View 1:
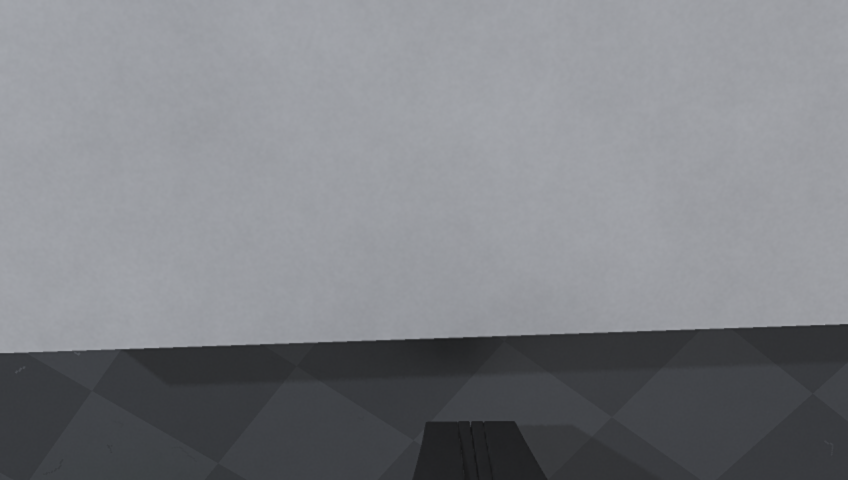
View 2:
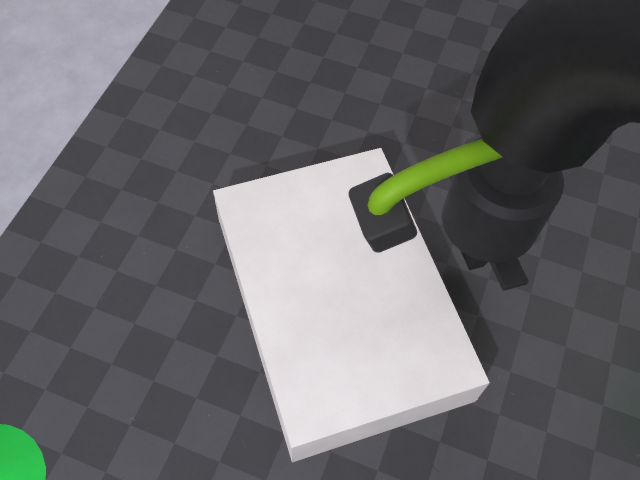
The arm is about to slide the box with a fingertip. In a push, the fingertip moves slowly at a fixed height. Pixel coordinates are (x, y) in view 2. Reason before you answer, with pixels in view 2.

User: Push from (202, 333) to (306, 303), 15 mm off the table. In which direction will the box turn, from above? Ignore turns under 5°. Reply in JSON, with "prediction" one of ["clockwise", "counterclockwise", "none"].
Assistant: Center of mass: (340, 292)
Looking along the push, its line passes 2 mm left of the center of mass.
That leaves almost no lever to turn it.
Answer: {"prediction": "none"}
